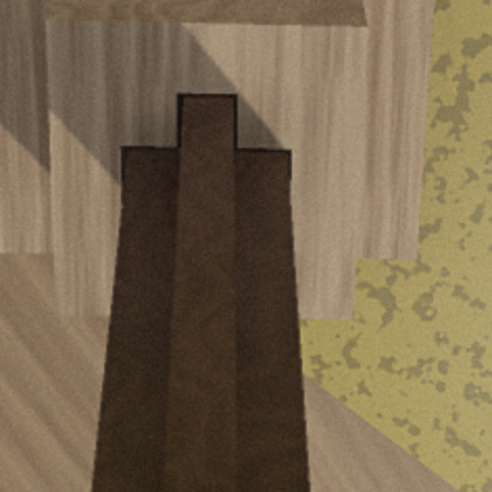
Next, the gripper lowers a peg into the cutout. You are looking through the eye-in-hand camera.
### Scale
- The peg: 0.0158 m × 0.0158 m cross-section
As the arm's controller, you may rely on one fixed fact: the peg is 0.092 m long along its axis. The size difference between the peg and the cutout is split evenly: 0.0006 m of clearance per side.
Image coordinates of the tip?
(207, 174)

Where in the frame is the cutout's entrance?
(206, 176)

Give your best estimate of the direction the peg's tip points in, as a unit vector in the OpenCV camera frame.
[-0.03, -0.55, 0.83]

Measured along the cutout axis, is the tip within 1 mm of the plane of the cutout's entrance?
Yes

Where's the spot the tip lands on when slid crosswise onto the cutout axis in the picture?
(206, 177)

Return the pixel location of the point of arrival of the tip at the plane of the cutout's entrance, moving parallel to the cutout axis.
(207, 173)

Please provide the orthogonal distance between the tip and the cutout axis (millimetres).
0.4 mm
